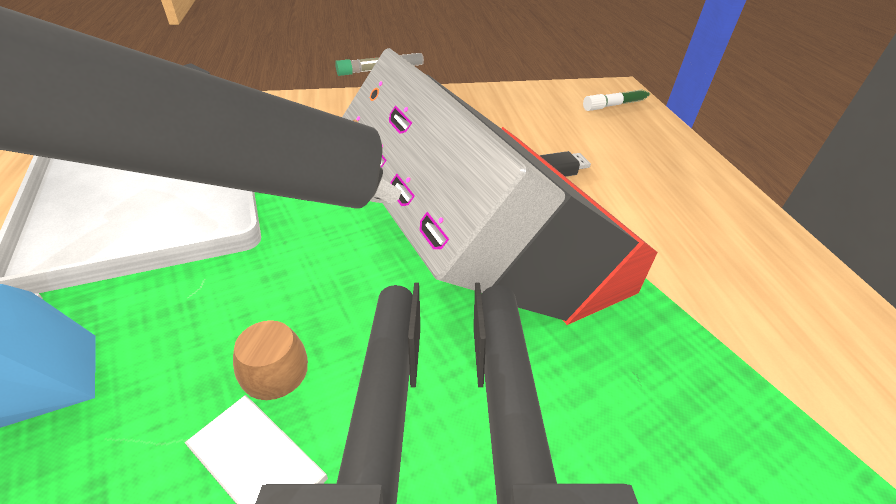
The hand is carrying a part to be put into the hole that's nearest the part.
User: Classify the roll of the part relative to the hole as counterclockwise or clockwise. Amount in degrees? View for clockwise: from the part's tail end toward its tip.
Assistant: 30.0° counterclockwise
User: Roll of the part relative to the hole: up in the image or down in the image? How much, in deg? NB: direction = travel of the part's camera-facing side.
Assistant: 30.0° up
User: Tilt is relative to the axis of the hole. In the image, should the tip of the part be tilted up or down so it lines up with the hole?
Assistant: up
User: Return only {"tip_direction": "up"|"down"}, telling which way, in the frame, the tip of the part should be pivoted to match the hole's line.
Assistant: {"tip_direction": "up"}
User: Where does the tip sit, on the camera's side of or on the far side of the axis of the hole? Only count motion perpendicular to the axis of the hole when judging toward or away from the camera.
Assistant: Camera's side
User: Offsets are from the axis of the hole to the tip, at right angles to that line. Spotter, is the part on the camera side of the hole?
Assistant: Yes
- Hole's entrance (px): (432, 232)
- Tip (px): (384, 196)
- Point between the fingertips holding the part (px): (332, 167)
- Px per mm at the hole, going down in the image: 3.0
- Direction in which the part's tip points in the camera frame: [0.61, 0.33, 0.72]
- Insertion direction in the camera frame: [0.66, 0.24, 0.72]
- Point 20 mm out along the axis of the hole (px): (388, 215)
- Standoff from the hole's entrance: 25.6 mm
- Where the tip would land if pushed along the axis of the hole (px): (441, 220)
